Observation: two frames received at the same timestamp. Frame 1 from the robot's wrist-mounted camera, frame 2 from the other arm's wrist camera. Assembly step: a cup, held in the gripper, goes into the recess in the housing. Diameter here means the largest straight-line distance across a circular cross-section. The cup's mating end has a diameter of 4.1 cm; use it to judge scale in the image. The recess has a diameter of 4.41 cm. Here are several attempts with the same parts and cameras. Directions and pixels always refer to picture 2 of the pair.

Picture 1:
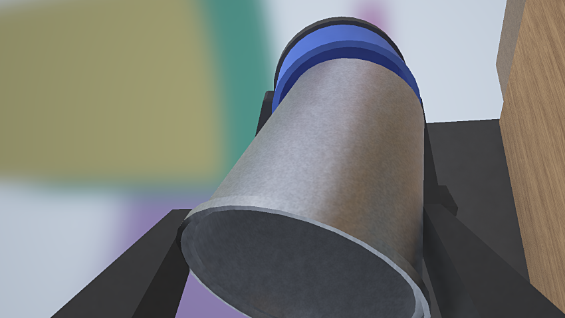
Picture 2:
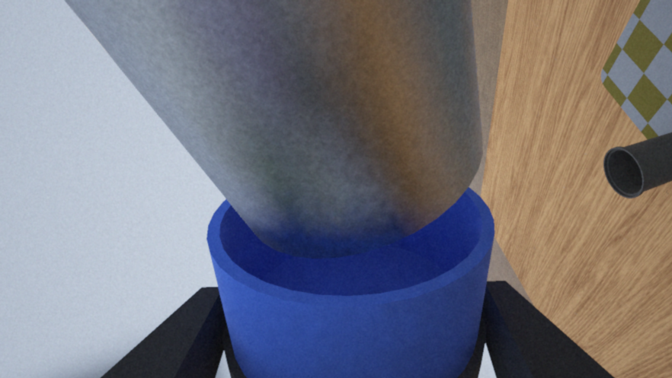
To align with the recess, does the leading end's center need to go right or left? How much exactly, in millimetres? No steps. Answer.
1.3 mm left

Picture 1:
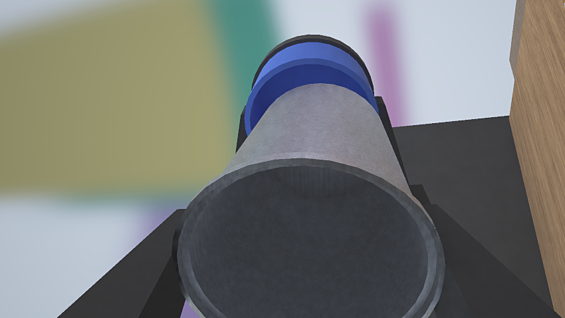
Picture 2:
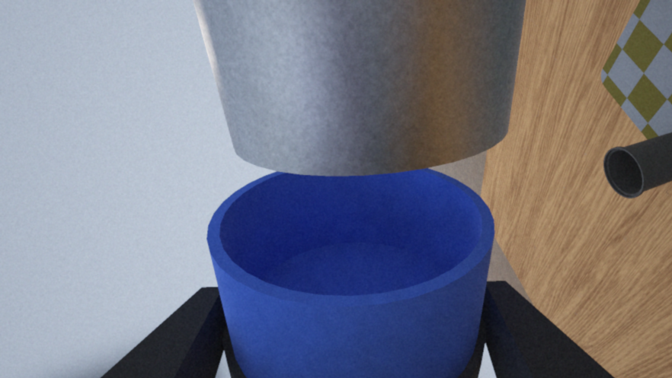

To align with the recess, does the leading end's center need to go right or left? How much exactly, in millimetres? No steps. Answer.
3.2 mm left
